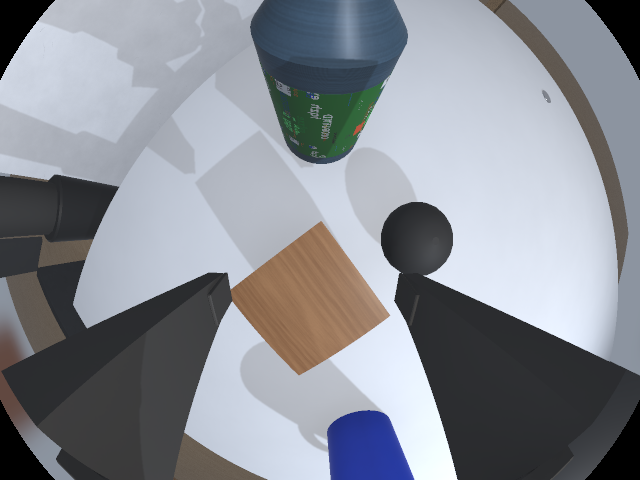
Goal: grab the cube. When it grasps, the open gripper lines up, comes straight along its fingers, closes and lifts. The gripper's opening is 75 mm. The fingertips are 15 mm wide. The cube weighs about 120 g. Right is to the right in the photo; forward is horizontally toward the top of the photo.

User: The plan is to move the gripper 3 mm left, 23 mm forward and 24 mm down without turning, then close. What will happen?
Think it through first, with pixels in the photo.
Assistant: Open fingertips: [239, 235] and [377, 235]
Their height above the table: 43 mm
Way in: clear.
The fingers overlap it by 18 mm from their tips.
They meet a corner or a slope.
That's too steep for friction to hold.
Answer: It slips out as the fingers close.
